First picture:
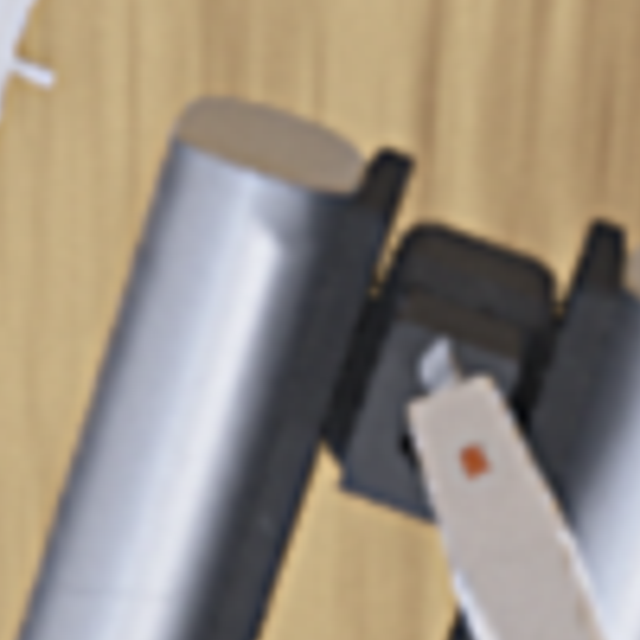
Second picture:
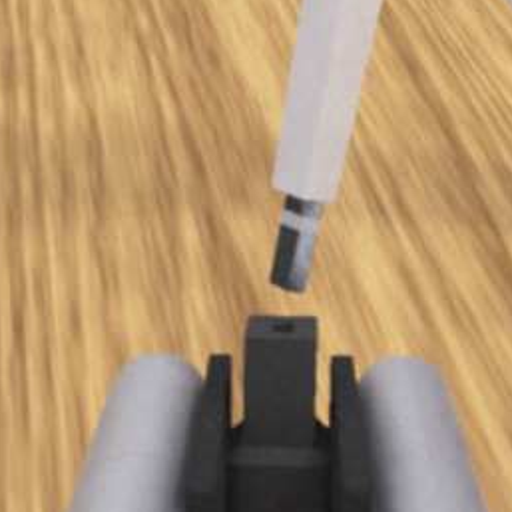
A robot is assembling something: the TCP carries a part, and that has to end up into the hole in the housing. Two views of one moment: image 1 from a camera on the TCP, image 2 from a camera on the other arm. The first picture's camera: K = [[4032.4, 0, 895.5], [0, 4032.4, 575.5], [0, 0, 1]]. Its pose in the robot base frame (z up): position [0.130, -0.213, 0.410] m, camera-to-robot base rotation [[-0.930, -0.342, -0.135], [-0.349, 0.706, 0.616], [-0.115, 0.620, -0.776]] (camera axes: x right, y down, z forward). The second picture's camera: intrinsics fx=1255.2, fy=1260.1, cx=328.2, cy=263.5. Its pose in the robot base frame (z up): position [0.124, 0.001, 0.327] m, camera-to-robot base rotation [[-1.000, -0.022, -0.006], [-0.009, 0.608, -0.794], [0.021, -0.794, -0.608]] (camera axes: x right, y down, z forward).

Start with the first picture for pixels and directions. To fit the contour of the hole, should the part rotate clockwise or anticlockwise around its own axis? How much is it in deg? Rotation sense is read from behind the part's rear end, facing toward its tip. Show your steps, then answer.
Across its tip, its midline runs from (429, 390) to (461, 378)
Matched to the hole, that would run from (429, 379) to (461, 389)
So it's rolled about 41° anticlockwise
Final answer: 41° clockwise
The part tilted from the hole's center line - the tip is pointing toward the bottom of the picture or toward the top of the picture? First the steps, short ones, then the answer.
Tip at (445, 384)
30 mm back along its center line: (521, 578)
If it were straight, that would be at (407, 519)
The difference has a component of 63.7 px toward the bottom of the picture
At about 23.4 px/mm, that's 63.7 / 23.4 = 2.7 mm
Its rear end leans asin(2.7 / 30) = 5° that way, so its tip points toward the top of the picture
Final answer: Up
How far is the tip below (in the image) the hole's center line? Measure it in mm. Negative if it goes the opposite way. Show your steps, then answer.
Tip at (445, 384), hole at (427, 427)
Gap along the axis ≈ 3.1 mm
Pushed straight in, it lands at (448, 372)
Its miss has a component of 54.3 px toward the top of the picture
Scale that way ≈ 19.85 px/mm
Offset = 54.3 / 19.85 = 2.7 mm
Final answer: -2.7
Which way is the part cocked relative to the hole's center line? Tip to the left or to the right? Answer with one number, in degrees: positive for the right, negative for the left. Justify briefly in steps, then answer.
Tip at (445, 384)
30 mm back along its center line: (521, 578)
If it were straight, that would be at (407, 519)
The difference has a component of 111.8 px to the right
At about 24.12 px/mm, that's 111.8 / 24.12 = 4.6 mm
Its rear end leans asin(4.6 / 30) = 9° that way, so its tip points to the left
Final answer: -9
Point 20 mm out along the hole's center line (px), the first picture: (401, 515)
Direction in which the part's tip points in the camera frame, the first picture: [-0.21, -0.31, 0.93]
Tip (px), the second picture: (284, 287)
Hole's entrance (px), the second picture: (282, 326)
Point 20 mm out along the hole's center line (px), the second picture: (285, 106)
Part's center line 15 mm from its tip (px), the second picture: (316, 129)
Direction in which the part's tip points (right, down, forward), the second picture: [-0.20, 0.96, 0.20]
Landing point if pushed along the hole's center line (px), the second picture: (283, 319)
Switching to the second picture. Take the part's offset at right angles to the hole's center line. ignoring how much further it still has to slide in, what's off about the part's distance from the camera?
it's too far
